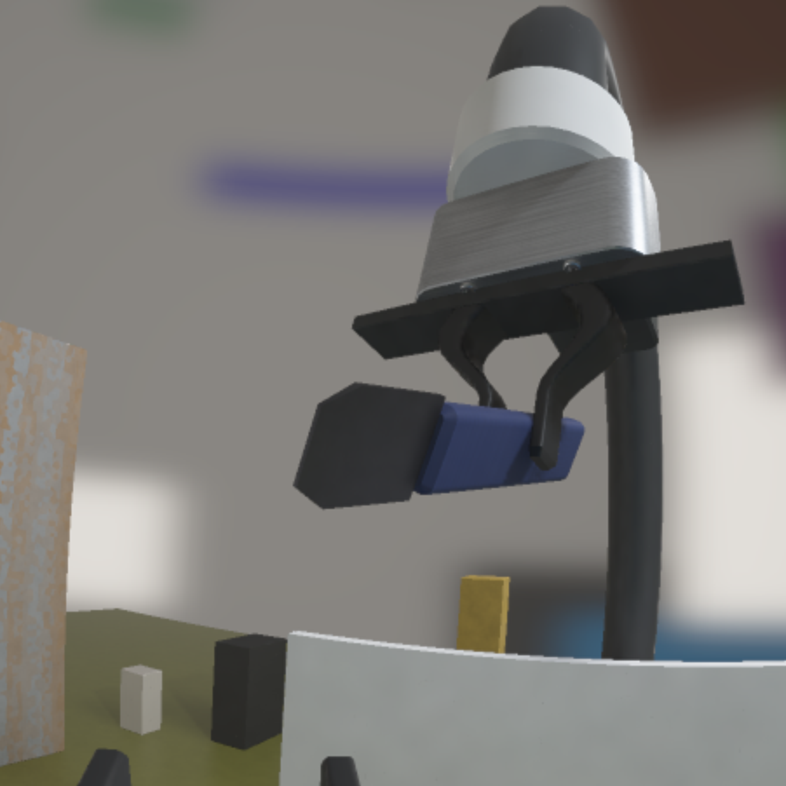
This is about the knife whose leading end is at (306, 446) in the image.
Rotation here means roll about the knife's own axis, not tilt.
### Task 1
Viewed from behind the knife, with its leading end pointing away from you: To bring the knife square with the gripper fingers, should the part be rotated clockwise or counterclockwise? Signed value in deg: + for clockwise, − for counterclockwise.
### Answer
25
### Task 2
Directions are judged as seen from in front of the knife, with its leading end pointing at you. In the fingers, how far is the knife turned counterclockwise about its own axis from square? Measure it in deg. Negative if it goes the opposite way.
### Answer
-25
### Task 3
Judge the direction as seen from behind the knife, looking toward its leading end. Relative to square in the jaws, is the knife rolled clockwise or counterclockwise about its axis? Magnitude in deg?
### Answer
25 degrees counterclockwise
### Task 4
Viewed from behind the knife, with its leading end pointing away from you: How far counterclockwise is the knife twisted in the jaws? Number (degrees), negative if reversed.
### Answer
25
